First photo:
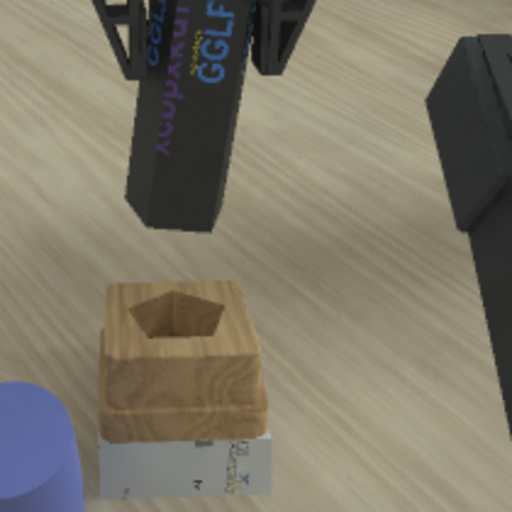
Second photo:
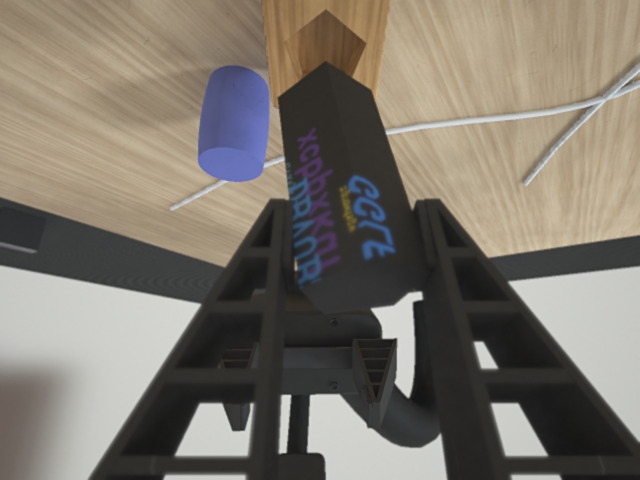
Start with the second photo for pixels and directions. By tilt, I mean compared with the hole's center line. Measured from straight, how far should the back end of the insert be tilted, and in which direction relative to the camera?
6°, toward the camera
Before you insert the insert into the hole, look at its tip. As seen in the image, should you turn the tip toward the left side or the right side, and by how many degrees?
The right side, 7 degrees
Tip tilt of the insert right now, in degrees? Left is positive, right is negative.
+7°
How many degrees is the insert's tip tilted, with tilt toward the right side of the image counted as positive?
-7°
